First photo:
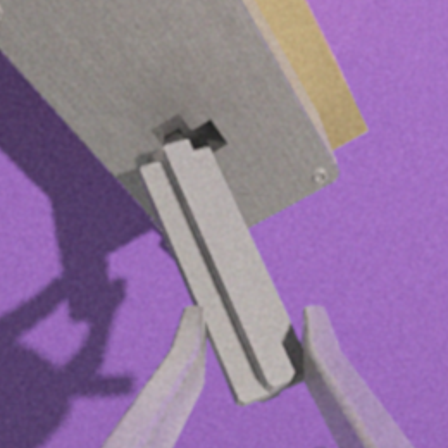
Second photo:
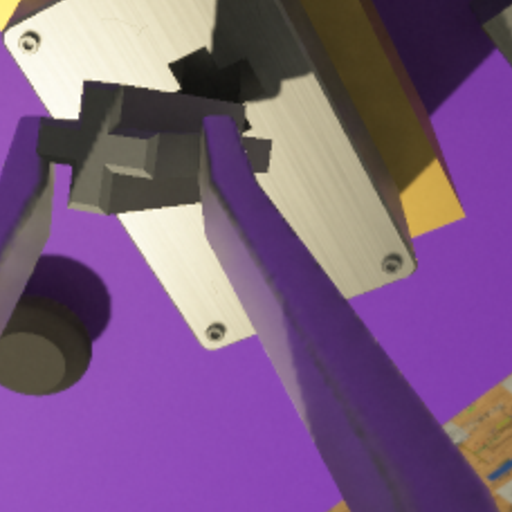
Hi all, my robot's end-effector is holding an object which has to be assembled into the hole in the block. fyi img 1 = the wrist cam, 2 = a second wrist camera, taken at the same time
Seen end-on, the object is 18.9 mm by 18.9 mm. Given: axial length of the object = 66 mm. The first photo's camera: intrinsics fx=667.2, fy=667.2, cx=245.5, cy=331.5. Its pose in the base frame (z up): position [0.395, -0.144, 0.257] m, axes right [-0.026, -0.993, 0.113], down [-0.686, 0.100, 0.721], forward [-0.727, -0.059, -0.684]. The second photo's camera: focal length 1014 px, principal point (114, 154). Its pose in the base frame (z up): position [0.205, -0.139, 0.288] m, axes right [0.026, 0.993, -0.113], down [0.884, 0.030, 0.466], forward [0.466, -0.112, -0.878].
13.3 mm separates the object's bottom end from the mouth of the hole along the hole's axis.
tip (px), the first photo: (173, 161)
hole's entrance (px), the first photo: (187, 151)
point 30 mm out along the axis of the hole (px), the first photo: (193, 216)
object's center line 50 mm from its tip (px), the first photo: (249, 332)
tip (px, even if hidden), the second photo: (226, 149)
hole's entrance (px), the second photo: (210, 96)
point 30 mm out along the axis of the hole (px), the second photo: (205, 164)
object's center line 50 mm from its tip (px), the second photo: (133, 147)
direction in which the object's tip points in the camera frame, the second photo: [0.39, 0.00, 0.92]
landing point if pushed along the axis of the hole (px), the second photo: (227, 120)
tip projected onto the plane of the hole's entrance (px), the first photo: (171, 134)

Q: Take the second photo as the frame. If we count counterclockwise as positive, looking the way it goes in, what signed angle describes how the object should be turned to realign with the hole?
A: 31°

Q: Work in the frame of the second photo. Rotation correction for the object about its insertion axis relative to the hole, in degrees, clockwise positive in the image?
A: -31

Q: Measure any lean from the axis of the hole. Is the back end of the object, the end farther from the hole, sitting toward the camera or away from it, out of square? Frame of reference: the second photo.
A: Toward the camera

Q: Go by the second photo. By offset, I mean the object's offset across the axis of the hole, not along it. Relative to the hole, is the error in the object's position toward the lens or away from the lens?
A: Away from the lens

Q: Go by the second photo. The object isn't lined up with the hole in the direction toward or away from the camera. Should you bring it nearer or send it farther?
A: Nearer

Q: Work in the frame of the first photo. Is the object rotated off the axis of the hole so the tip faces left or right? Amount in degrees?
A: left, 17°

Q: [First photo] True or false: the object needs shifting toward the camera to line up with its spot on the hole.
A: False

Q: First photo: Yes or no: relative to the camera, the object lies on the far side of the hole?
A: No
